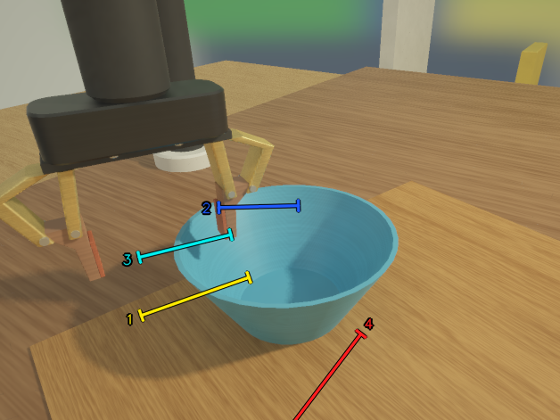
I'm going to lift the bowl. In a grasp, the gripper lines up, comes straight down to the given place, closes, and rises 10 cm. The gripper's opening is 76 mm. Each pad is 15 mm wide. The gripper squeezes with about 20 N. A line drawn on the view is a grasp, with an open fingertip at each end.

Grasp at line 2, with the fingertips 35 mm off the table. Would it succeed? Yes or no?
No
